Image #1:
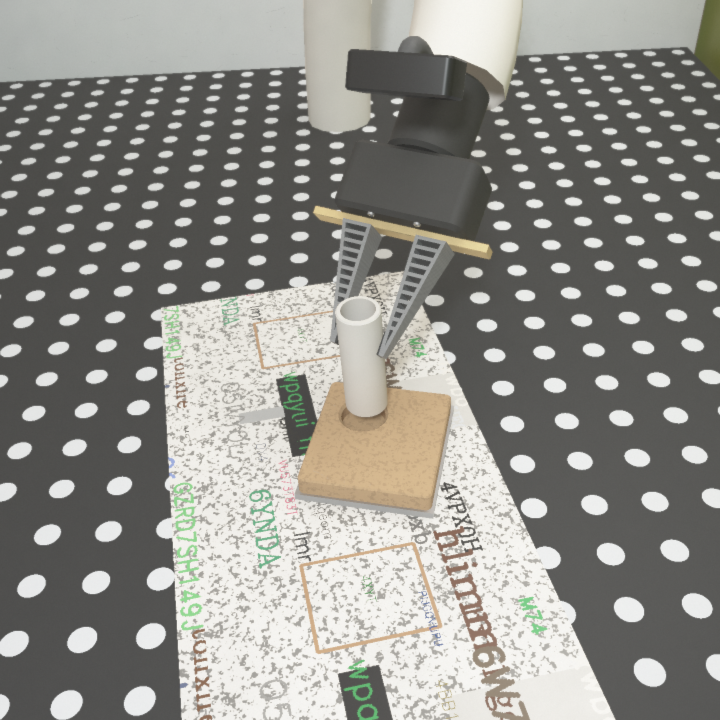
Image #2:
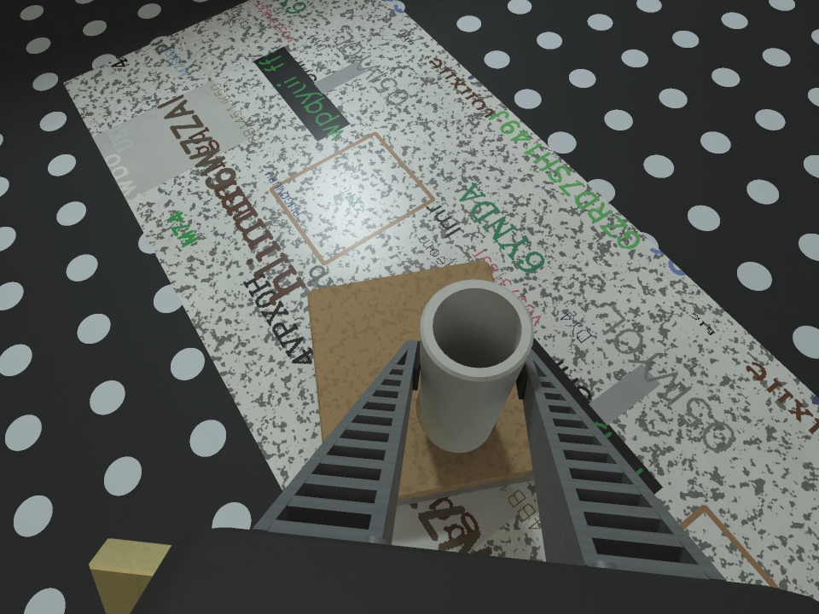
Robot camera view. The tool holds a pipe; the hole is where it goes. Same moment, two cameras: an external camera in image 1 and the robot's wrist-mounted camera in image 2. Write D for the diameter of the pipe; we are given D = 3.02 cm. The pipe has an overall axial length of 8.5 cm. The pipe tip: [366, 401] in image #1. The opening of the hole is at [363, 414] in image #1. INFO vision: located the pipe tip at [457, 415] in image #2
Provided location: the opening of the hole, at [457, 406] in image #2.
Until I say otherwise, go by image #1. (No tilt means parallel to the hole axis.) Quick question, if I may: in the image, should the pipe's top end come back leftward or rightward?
It should come back 2.1° rightward.
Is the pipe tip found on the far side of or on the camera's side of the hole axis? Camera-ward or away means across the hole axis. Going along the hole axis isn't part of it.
Far side
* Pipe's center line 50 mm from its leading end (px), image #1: [361, 349]
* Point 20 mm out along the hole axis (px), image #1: [362, 393]
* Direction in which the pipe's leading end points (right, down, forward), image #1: [0.07, 0.74, 0.67]
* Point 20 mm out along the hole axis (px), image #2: [459, 394]
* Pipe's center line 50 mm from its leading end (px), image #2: [466, 373]
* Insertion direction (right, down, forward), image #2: [0.04, 0.42, 0.91]
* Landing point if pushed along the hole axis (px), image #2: [456, 419]
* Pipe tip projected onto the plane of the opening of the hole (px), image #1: [367, 409]
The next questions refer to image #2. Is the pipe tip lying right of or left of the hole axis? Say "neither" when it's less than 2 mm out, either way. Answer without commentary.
neither
